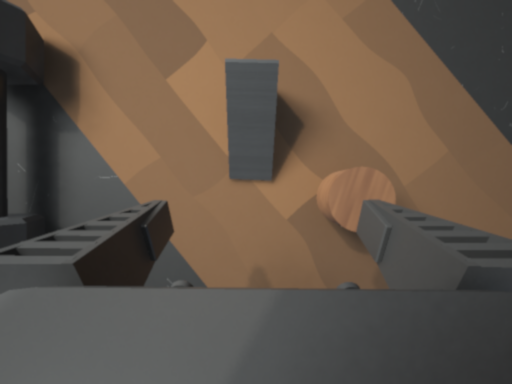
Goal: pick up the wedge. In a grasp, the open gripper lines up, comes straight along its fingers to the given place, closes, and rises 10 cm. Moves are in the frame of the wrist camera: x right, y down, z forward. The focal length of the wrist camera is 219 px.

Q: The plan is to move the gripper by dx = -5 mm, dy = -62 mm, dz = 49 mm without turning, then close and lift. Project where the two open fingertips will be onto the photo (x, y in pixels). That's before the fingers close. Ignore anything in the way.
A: (192, 115) and (316, 113)

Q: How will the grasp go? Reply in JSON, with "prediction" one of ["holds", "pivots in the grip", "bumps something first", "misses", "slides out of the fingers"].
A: {"prediction": "holds"}

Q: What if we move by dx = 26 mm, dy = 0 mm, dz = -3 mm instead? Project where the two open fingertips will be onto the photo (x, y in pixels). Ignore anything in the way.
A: (228, 217) and (423, 216)

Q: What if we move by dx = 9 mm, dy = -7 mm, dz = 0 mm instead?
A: (192, 200) and (380, 199)

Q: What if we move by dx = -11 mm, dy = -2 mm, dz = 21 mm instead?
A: (165, 207) and (319, 207)
